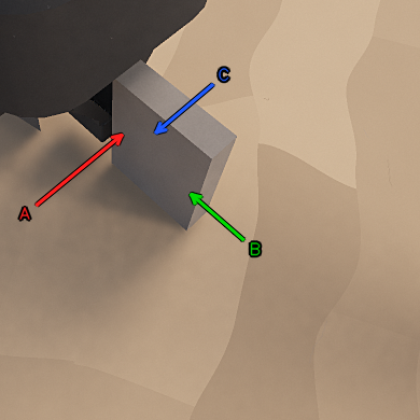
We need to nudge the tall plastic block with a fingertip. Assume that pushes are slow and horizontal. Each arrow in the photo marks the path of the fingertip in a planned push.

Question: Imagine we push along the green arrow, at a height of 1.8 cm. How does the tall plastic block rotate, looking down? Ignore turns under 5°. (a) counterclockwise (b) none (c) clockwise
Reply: b
